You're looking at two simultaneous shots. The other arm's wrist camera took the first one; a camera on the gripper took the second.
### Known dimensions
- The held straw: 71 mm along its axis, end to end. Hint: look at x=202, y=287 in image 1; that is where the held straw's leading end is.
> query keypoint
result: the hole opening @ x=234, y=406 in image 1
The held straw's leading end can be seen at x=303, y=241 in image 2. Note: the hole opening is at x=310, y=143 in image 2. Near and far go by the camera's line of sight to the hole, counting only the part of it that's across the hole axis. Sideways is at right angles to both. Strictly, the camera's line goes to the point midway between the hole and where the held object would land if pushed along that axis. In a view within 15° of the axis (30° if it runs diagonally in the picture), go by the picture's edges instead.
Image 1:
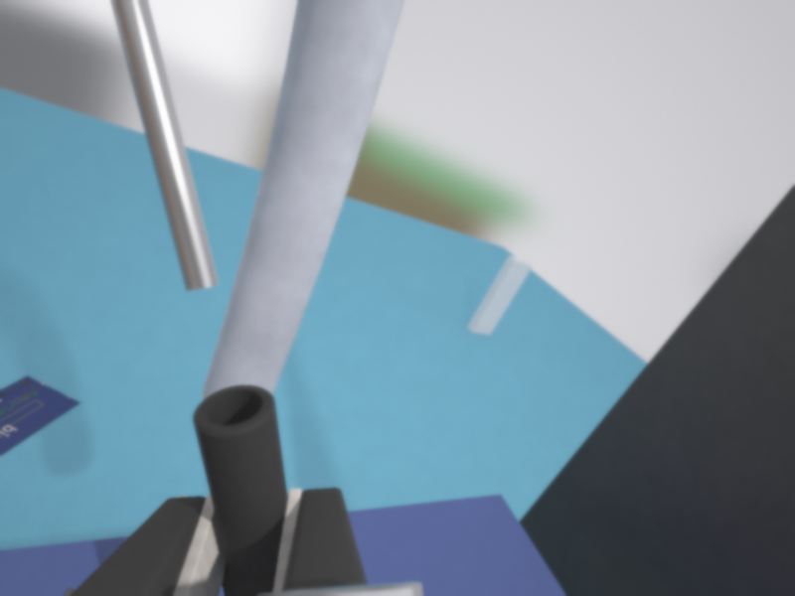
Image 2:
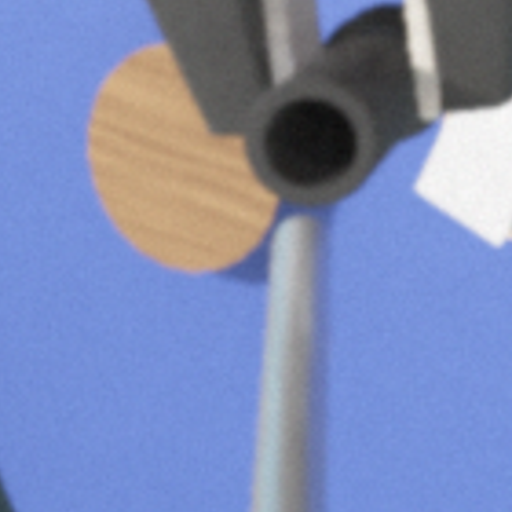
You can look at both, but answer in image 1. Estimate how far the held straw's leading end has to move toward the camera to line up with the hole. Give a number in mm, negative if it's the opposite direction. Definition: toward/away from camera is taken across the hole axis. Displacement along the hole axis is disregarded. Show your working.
Image 1: tip at x=202, y=287, hole at x=234, y=406
Image 2: tip at x=303, y=241, hole at x=310, y=143
Let g be the gap along the axis, d the offset away from image 1's camera, and s the offset to the right in image 1
s ≈ -1.2 mm
In image 1 it looks 16.3 mm out along the axis: 0.8 g + 0.6 d + 0.01 s = 16.3
In image 2 it looks 4.9 mm across the axis (down is positive): 0.96 d - 0.29 s = 4.9
Solving: g = 16.8 mm, d = 4.7 mm
Answer: 4.7

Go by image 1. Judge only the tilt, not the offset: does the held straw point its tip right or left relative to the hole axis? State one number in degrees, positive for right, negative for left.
3

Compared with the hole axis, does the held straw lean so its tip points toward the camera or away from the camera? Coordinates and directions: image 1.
Toward

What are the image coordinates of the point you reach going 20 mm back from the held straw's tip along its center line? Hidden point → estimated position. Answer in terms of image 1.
x=163, y=132

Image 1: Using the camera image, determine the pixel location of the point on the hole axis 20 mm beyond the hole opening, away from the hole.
x=210, y=277

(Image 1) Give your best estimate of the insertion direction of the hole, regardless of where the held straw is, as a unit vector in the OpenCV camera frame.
[-0.01, 0.90, 0.43]

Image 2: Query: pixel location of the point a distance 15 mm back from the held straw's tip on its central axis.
x=297, y=356

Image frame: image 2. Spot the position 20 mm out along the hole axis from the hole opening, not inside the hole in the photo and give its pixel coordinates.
x=245, y=201

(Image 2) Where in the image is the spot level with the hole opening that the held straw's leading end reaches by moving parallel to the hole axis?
x=350, y=187

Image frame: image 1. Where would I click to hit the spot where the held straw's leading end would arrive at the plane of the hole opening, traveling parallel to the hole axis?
x=222, y=389
